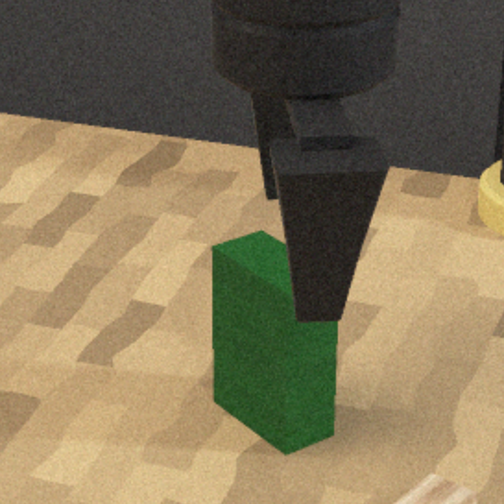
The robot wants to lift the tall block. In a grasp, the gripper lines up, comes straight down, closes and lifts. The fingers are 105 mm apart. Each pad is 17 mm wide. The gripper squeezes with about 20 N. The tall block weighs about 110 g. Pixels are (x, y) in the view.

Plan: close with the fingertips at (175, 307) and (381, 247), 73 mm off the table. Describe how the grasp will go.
It's held firmly, and lifts cleanly.
